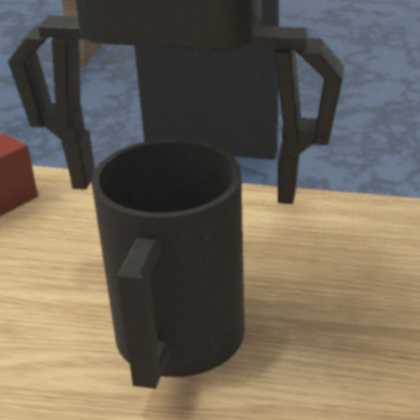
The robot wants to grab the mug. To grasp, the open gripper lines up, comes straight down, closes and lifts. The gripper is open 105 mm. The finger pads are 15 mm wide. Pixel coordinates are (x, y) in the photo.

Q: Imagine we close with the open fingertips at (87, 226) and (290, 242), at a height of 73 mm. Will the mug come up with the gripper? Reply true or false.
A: true
